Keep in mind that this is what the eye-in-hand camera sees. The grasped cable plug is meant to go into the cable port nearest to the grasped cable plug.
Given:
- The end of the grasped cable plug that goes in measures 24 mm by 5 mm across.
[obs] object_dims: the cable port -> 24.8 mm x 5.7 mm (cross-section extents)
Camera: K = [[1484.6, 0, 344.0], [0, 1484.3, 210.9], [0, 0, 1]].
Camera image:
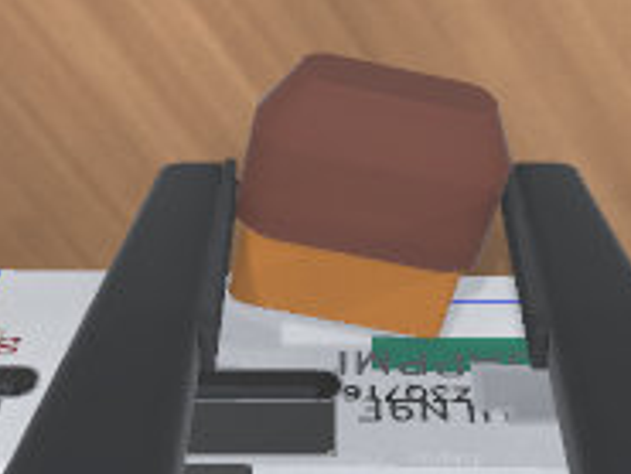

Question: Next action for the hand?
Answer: Tilt the grasped cable plug's rear end 12° to the left and 5° away from the viewer, pivoting on its leading end. Move the grasped cable plug 11.7 mm to the left and 0.6 mm away from the viewer. Then push it straight in.
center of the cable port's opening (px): x=231, y=384
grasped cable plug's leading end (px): x=335, y=309
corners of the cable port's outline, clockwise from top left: x=126, y=368, x=340, y=371, x=340, y=400, x=119, y=397
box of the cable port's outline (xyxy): [119, 368, 340, 400]
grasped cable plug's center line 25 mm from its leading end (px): x=390, y=116
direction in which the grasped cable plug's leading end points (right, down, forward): [-0.23, 0.82, 0.53]
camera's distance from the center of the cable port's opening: 17.1 cm
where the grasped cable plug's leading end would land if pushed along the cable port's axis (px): x=334, y=386
